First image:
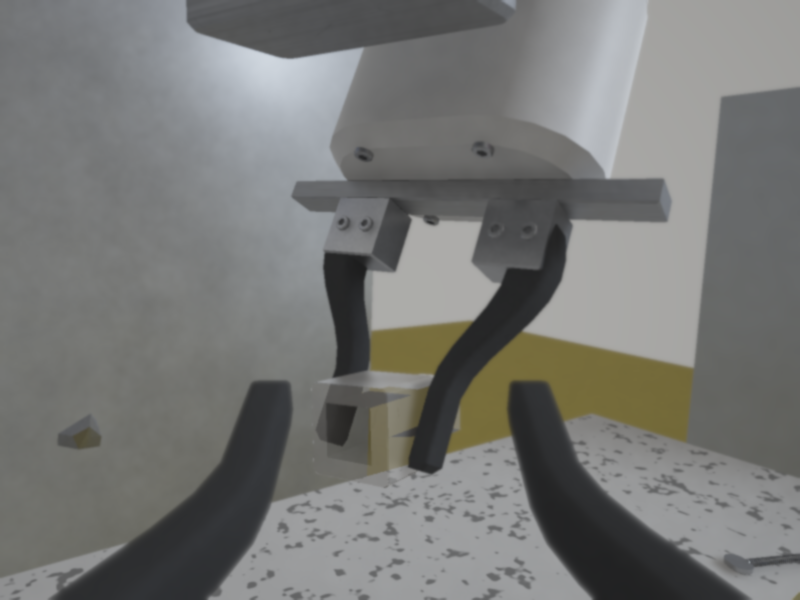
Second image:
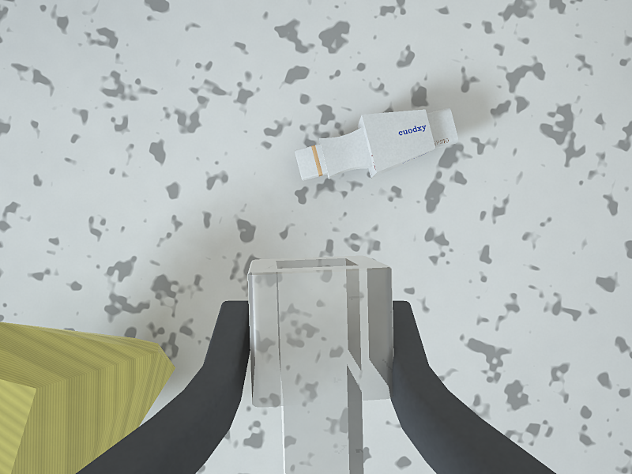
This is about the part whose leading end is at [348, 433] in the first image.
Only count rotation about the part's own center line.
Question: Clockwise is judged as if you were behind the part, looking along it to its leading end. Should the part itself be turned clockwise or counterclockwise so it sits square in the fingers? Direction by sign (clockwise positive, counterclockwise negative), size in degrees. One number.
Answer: -6

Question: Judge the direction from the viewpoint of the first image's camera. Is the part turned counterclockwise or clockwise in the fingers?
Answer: Counterclockwise
